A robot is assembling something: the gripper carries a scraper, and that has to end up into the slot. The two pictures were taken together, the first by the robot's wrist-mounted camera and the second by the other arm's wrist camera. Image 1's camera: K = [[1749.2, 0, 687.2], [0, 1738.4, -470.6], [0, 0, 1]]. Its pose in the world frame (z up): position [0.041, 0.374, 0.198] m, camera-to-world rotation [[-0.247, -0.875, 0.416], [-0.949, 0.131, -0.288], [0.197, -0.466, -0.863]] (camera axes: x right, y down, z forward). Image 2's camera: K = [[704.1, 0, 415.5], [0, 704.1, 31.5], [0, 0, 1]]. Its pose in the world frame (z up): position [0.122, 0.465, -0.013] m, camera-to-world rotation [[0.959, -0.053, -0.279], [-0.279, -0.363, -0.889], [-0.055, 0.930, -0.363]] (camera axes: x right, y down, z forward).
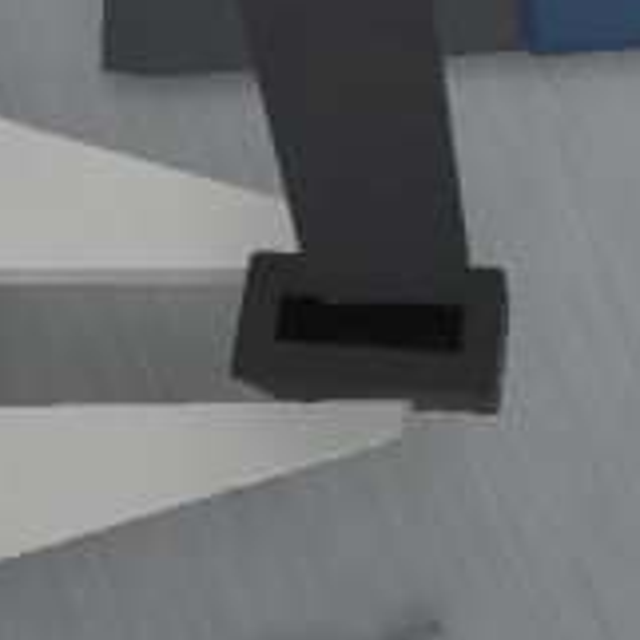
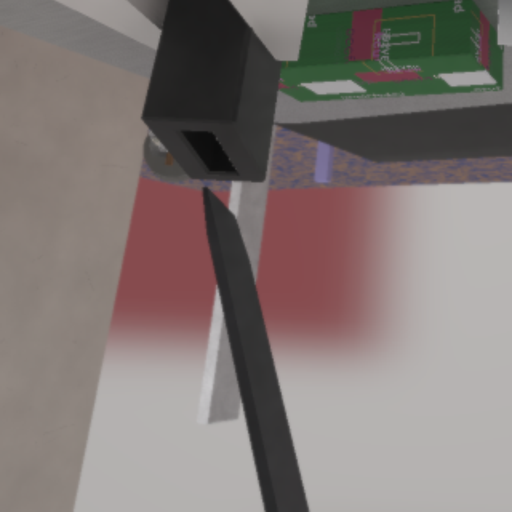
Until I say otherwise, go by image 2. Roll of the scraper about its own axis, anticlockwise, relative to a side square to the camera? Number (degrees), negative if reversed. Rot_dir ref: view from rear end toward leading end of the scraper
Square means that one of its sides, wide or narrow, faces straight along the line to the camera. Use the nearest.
13
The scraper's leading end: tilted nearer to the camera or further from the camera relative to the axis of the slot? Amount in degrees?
11° further
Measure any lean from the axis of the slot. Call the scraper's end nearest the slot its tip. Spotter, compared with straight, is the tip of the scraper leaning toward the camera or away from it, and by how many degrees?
Away from the camera, 11°
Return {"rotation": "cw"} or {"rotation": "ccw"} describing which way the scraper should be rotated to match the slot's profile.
{"rotation": "cw"}
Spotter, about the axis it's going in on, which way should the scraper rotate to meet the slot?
Clockwise
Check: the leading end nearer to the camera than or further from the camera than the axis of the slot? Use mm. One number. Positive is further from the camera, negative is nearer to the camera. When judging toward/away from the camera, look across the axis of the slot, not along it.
2.4
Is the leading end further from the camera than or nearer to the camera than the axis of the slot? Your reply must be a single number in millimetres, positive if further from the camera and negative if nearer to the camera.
2.4
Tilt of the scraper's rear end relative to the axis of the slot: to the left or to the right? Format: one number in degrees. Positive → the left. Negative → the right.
-20
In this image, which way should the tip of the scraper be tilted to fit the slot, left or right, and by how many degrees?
Right, 20 degrees
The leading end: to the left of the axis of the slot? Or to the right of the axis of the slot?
right
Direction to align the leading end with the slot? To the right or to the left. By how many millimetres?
2.9 mm left
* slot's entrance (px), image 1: (370, 322)
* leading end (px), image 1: (393, 297)
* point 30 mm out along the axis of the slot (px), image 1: (346, 294)
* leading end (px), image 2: (219, 202)
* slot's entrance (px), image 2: (209, 154)
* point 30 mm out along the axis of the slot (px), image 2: (174, 349)
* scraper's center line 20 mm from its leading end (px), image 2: (246, 321)
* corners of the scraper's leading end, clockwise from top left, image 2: (201, 187), (206, 186), (235, 215), (230, 217)
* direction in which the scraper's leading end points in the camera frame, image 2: [-0.35, -0.79, 0.51]
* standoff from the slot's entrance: 7.2 mm
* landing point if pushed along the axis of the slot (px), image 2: (226, 161)
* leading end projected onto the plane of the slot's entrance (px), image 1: (398, 304)
